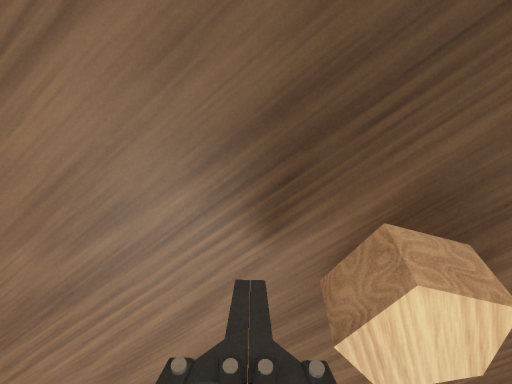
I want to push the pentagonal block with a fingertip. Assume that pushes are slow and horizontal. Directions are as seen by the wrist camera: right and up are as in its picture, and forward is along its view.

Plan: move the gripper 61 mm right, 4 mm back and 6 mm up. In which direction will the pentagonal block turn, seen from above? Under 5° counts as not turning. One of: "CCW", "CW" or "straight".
CW
